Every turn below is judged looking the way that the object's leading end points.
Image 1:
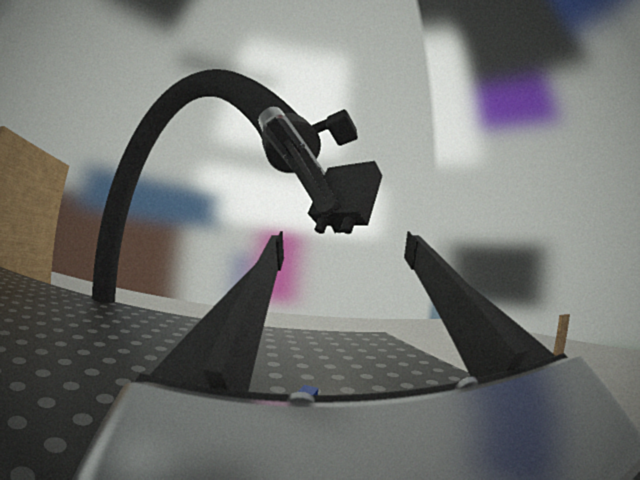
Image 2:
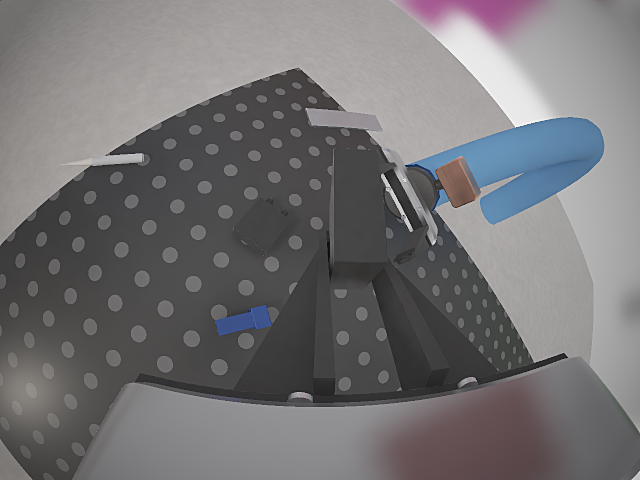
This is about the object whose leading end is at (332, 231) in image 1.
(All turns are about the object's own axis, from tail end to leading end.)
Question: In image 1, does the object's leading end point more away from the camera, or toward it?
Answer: Toward

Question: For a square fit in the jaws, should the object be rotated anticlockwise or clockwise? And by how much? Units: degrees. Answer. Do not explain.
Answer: Anticlockwise, 1°
